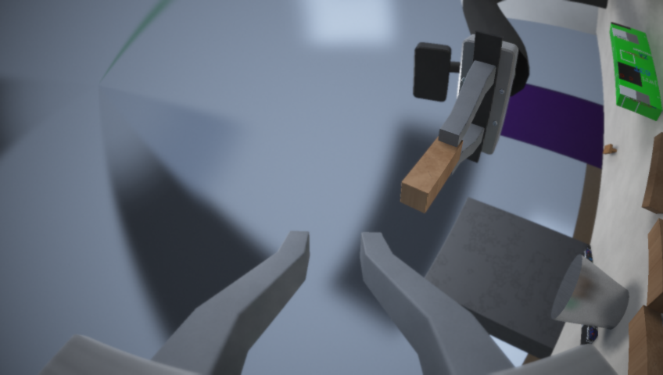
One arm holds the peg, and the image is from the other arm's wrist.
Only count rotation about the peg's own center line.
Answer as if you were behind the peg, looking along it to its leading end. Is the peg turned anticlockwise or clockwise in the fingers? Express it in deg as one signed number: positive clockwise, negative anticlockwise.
0
